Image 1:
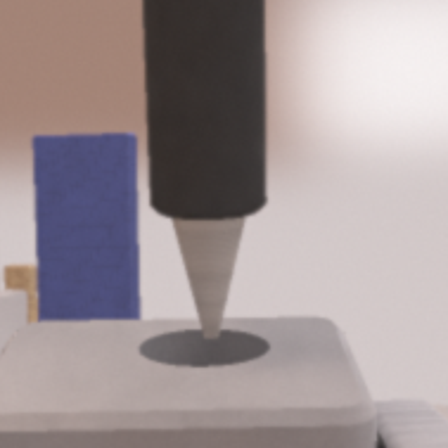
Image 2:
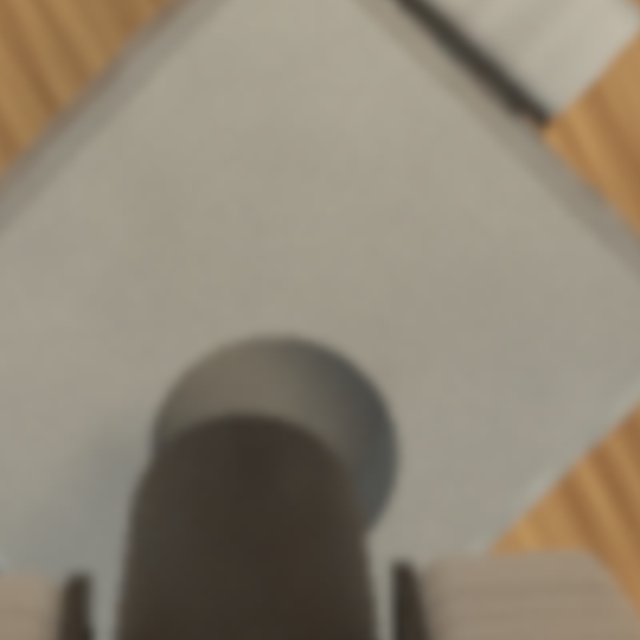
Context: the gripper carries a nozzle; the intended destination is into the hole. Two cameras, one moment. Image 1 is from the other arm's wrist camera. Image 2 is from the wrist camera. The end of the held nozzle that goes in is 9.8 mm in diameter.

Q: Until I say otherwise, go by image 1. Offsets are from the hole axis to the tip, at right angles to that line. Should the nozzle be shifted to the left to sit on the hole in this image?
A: Yes
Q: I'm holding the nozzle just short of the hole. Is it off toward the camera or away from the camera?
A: It's off toward the camera.
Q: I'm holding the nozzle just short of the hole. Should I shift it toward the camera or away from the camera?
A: I should shift it away from the camera.
